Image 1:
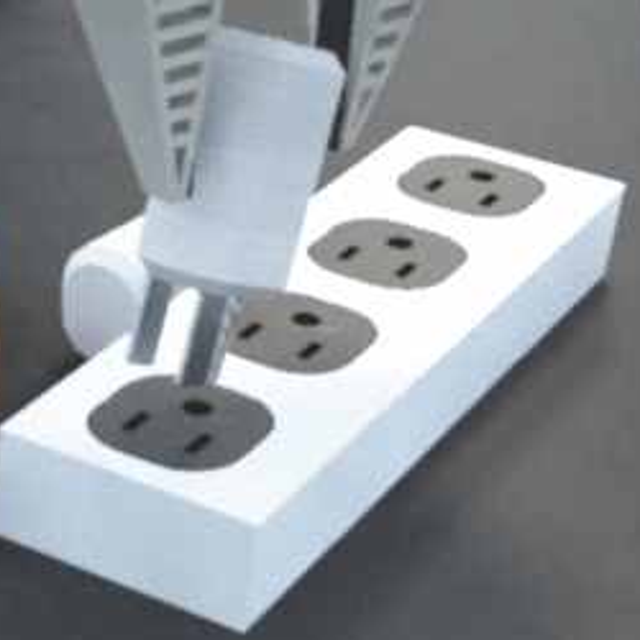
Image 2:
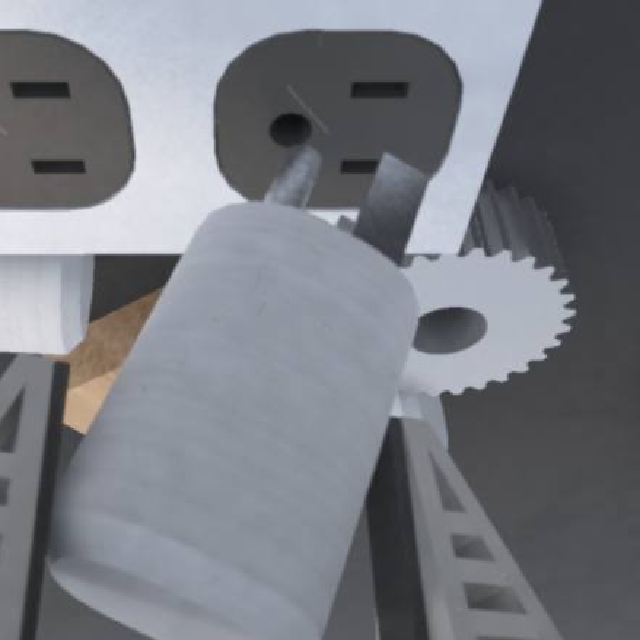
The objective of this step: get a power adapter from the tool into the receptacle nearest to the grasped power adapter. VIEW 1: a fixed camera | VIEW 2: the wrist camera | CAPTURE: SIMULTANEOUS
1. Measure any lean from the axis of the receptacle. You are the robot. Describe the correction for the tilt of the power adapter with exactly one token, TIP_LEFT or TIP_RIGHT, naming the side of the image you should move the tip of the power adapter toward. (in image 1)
TIP_RIGHT

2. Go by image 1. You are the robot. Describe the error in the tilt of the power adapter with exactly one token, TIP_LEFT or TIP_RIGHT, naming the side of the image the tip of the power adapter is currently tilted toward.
TIP_LEFT

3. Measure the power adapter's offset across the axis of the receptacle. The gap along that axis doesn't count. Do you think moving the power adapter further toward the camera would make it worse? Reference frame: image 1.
Yes

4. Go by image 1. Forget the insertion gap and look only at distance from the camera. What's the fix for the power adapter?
Move it away from the camera.

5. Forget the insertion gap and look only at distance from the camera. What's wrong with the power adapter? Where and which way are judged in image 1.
Too close to the camera.

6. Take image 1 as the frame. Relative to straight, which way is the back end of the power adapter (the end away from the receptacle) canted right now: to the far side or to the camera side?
Far side

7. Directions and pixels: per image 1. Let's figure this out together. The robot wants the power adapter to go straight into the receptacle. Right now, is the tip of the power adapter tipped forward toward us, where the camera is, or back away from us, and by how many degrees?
Forward toward us, 19 degrees.
